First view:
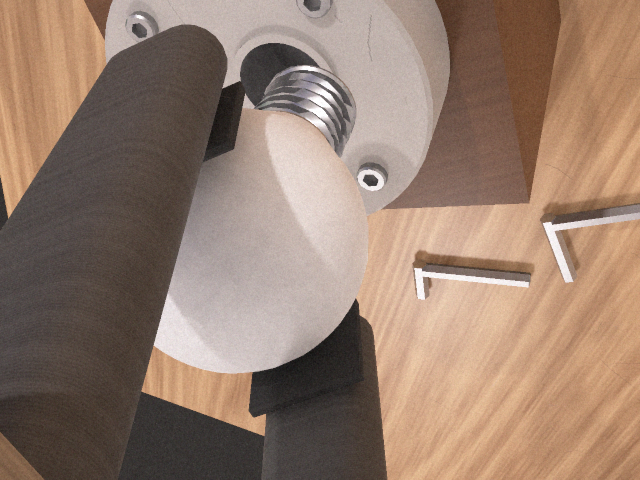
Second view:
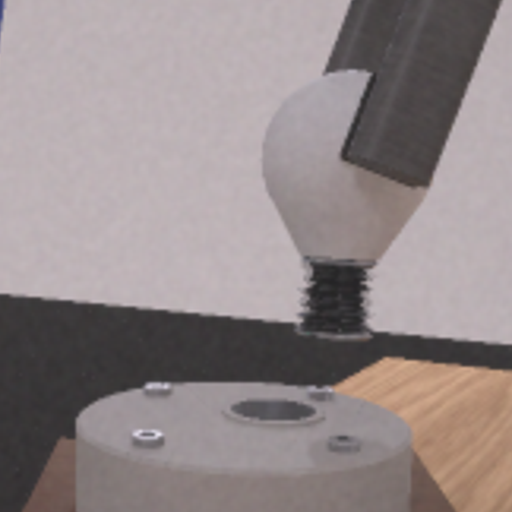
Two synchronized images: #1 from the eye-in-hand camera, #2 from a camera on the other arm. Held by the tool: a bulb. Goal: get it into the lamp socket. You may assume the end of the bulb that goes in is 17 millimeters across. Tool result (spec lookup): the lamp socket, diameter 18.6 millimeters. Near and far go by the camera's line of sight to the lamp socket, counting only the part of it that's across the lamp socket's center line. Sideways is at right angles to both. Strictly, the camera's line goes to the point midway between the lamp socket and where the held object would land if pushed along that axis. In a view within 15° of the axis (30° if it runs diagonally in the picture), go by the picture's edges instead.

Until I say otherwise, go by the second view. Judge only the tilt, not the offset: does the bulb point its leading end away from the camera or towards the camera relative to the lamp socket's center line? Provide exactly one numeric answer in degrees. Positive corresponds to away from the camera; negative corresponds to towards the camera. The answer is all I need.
-5

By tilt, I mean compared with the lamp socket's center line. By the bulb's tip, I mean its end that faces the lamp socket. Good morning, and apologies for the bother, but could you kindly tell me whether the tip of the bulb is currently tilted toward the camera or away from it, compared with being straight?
Toward

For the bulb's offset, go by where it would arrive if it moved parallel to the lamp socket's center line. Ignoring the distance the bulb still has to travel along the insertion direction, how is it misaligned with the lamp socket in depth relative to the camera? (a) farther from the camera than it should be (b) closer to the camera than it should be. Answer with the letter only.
a

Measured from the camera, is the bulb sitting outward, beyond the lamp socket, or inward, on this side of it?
Outward

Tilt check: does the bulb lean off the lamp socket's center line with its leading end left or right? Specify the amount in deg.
3° left

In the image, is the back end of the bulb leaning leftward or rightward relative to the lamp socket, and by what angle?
Rightward, 3°
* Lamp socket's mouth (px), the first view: [283, 84]
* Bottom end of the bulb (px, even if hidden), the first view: [312, 106]
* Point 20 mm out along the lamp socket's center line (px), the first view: [248, 144]
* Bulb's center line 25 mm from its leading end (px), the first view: [267, 186]
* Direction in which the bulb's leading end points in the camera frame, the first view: [0.26, -0.61, 0.75]
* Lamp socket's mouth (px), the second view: [273, 409]
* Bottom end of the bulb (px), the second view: [332, 335]
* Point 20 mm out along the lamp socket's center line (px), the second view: [275, 319]
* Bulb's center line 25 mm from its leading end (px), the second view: [342, 221]
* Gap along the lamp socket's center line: 16 mm
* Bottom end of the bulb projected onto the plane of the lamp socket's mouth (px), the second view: [330, 406]
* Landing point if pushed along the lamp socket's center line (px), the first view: [336, 59]

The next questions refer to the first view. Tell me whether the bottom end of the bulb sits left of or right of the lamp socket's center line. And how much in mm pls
7 mm right
